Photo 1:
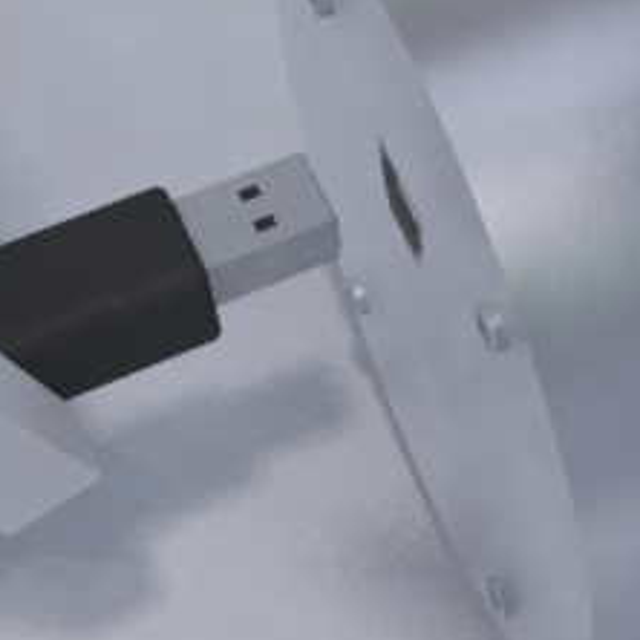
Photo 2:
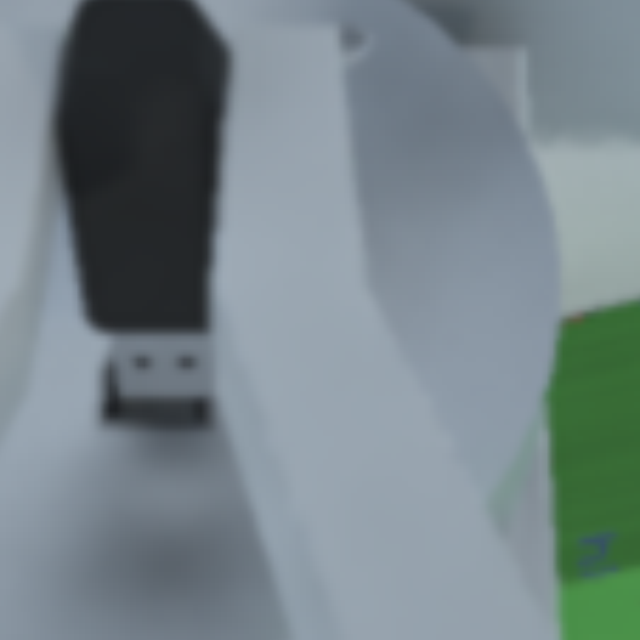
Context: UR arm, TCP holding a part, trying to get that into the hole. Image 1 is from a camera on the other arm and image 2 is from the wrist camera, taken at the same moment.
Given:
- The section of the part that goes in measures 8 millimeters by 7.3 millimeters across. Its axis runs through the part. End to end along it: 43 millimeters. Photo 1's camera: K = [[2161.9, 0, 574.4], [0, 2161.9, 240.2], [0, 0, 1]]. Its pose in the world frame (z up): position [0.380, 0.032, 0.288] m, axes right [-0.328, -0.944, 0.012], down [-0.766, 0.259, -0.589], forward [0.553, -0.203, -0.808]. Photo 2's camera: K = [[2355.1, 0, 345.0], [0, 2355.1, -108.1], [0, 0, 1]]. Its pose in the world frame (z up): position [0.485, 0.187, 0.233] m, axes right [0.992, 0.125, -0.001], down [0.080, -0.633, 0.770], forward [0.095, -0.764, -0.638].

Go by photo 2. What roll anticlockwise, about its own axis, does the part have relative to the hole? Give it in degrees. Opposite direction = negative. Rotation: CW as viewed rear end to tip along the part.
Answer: 0

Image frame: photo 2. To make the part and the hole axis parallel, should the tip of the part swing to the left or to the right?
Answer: Left

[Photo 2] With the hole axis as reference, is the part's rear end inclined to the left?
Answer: Yes

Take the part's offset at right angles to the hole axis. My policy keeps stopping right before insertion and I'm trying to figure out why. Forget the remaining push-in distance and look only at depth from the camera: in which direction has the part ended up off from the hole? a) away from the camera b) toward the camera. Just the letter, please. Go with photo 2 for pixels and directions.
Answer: b

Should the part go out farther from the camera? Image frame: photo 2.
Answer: Yes
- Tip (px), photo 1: [324, 209]
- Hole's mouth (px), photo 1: [401, 207]
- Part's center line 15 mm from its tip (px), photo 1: [159, 273]
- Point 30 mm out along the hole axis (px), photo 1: [68, 323]
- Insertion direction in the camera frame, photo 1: [0.91, -0.33, 0.25]
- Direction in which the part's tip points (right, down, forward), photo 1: [0.90, -0.37, 0.25]
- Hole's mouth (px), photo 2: [156, 379]
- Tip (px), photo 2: [171, 356]
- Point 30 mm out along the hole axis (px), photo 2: [144, 186]
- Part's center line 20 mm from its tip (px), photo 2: [156, 222]
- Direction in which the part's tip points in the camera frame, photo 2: [0.00, 0.66, 0.76]
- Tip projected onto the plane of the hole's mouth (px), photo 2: [172, 394]
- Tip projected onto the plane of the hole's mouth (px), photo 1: [394, 185]
